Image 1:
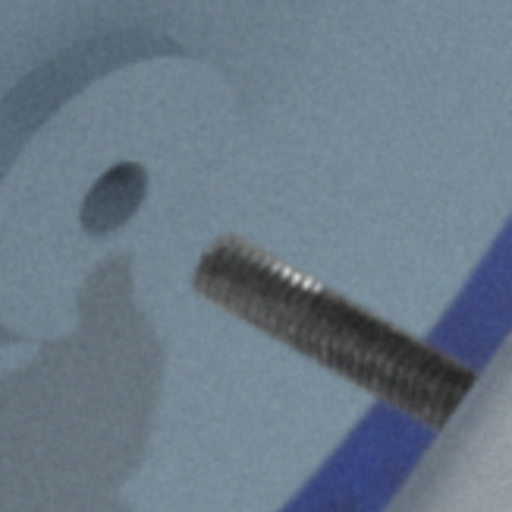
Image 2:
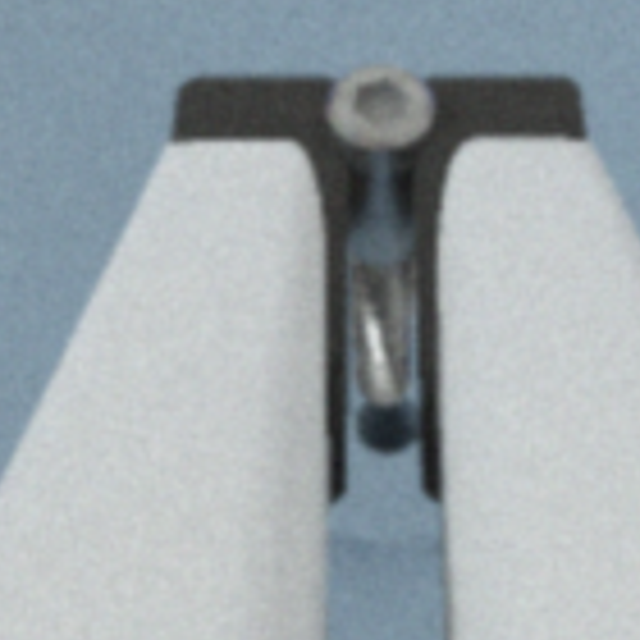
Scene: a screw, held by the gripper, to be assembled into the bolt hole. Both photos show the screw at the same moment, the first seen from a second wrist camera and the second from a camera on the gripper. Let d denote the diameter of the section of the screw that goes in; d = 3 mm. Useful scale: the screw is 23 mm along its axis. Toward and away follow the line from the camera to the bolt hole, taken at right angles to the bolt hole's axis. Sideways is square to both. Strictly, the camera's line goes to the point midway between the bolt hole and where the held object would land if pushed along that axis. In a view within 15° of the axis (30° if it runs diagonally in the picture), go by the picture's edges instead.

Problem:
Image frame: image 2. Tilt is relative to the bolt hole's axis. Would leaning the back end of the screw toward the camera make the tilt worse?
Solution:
No
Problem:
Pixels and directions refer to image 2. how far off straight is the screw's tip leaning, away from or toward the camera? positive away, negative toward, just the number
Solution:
-8°
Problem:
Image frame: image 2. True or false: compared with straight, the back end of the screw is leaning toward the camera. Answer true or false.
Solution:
false
